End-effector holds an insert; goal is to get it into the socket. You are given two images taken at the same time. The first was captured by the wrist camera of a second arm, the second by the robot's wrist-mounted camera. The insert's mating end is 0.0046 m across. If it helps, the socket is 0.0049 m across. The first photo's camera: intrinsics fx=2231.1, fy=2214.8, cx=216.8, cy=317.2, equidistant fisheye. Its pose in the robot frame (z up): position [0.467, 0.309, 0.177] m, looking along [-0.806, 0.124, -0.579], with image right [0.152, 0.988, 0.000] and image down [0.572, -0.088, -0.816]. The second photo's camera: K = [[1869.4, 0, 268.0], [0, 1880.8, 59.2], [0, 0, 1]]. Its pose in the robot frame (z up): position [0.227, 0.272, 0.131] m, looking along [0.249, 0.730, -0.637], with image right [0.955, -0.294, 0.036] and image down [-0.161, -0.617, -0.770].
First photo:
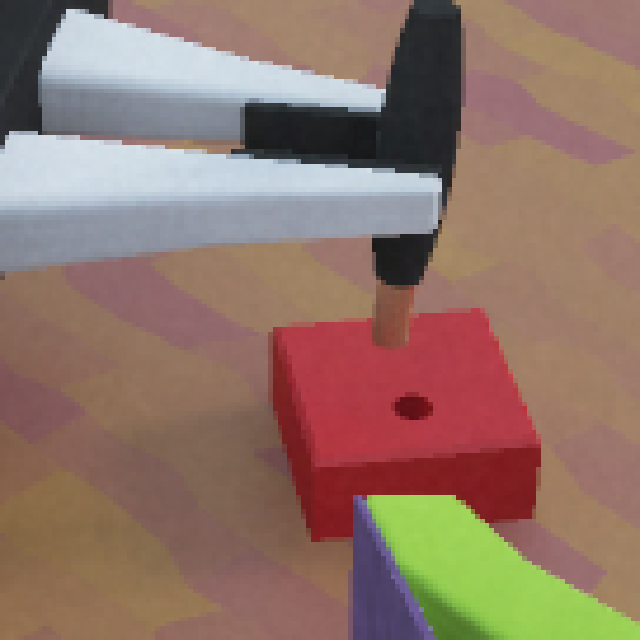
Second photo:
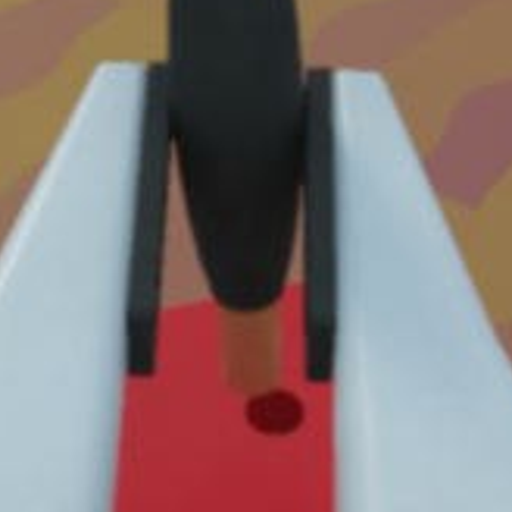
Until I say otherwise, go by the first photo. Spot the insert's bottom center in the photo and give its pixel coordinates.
(389, 339)
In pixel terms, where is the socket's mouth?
(413, 407)
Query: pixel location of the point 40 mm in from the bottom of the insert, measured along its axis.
(432, 37)
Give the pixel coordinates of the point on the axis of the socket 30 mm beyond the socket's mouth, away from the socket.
(426, 198)
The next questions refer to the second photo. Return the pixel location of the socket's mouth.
(274, 411)
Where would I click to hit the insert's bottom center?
(252, 375)
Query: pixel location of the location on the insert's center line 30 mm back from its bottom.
(234, 55)
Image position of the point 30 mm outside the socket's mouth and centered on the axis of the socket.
(291, 134)
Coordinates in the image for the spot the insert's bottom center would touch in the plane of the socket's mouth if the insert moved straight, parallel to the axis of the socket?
(249, 445)
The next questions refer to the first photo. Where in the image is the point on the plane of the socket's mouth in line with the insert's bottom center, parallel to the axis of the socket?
(386, 394)
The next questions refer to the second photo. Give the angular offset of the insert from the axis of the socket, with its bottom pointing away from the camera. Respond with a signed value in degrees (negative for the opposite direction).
-4
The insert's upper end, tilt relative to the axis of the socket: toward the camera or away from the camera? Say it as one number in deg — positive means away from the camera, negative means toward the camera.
4
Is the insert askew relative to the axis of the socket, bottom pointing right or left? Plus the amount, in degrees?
Right, 4°
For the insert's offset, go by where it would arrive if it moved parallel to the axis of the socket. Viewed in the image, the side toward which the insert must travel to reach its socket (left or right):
Right
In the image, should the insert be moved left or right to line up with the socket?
Right
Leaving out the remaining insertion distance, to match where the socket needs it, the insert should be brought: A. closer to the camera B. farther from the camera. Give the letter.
B
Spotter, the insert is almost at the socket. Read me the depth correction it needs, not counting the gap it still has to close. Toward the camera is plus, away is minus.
-3.5 mm
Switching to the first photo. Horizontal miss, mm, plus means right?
-3.3 mm
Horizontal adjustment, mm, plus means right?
3.3 mm
